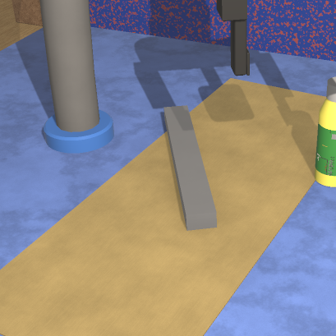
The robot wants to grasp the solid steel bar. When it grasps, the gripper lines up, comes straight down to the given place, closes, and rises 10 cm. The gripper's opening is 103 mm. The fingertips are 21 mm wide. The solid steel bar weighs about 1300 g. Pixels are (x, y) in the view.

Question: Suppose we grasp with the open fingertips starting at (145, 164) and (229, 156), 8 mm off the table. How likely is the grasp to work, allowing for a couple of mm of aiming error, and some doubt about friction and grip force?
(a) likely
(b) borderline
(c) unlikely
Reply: a
